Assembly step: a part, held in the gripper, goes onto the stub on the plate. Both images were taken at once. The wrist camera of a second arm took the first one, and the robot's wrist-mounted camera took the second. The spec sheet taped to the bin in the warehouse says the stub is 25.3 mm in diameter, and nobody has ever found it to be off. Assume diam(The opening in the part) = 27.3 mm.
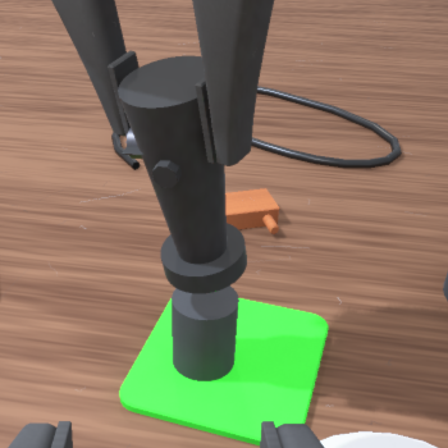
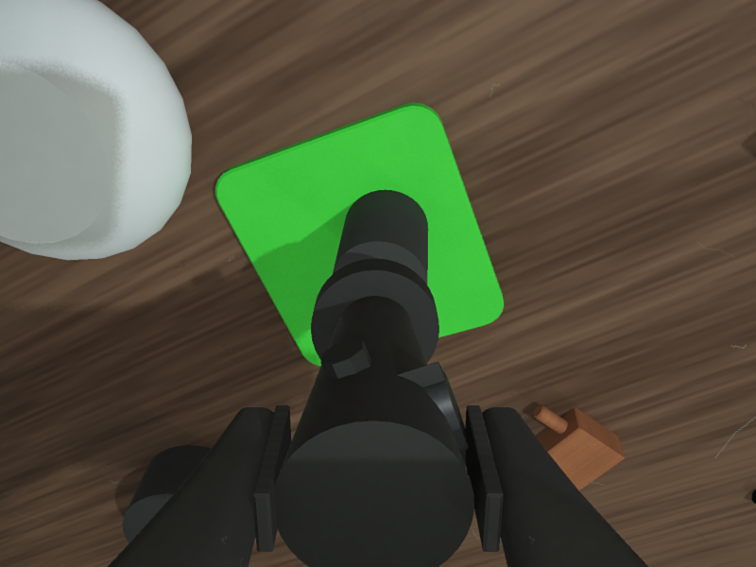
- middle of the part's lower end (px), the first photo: (205, 265)
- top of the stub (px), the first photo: (205, 298)
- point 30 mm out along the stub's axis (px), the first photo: (207, 230)
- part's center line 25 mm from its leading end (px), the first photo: (194, 209)
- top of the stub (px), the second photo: (379, 283)
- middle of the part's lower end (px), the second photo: (375, 316)
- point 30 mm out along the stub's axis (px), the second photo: (370, 354)
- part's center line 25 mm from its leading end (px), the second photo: (374, 364)
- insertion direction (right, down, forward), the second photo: [0.07, -0.53, 0.84]
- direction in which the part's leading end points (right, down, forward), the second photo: [0.00, -0.36, 0.93]
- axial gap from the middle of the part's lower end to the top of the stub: 15.6 mm
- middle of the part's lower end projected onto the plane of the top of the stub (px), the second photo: (379, 282)
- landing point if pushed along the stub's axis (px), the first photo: (204, 299)

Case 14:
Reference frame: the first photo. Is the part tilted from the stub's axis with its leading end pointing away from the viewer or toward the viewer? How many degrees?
6.7° away

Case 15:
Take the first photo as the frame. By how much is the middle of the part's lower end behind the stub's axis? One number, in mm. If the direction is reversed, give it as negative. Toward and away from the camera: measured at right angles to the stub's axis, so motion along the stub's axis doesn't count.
-0.4

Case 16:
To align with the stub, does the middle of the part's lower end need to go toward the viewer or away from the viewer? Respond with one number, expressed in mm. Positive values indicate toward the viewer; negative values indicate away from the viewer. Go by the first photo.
-0.4

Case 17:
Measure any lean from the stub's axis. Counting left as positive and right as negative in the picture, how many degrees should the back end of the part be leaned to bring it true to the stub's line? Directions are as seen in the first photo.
-9.8°

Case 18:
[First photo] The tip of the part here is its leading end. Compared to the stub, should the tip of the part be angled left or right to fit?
Left.
